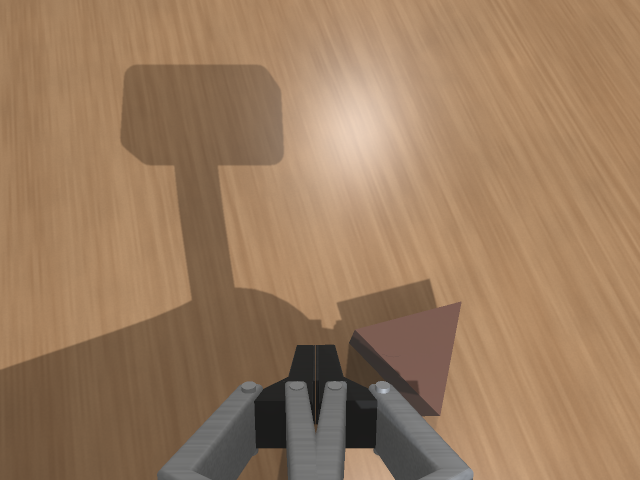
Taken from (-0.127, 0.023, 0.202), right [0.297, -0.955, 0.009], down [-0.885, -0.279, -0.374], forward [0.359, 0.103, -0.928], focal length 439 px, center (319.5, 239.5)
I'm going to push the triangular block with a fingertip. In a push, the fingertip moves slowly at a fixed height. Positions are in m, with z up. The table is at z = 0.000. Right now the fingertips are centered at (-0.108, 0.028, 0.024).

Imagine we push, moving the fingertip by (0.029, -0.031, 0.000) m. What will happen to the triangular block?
It slides, and turns clockwise by about 40° (seen from above).

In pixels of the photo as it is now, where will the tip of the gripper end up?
(410, 317)

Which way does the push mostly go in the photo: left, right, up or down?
right

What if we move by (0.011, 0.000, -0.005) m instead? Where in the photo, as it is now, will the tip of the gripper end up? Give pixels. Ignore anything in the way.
(323, 339)

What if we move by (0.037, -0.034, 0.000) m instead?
(420, 302)
